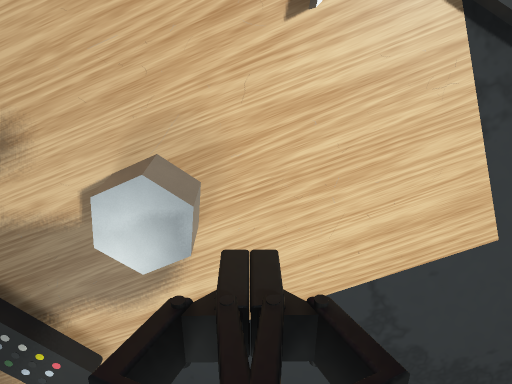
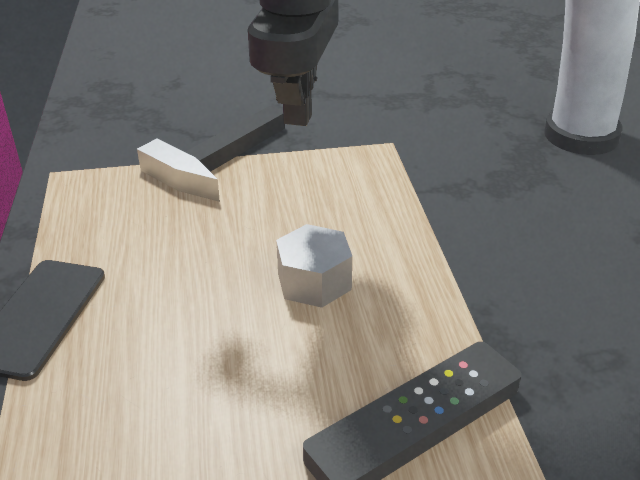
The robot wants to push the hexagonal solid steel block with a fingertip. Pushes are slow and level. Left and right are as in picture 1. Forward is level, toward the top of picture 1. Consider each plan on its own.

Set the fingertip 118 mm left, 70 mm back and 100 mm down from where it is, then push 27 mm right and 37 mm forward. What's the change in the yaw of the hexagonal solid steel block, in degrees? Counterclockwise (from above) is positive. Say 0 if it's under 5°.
-22

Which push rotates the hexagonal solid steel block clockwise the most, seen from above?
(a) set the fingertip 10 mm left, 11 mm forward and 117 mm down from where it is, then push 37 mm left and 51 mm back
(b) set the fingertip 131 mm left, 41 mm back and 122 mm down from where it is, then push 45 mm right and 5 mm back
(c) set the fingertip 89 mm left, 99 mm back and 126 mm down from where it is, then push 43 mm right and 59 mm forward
(a)

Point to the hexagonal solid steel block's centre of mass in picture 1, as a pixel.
[150, 213]

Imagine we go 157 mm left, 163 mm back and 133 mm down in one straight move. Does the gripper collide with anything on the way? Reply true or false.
true

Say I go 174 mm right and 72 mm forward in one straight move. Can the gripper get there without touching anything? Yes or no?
Yes
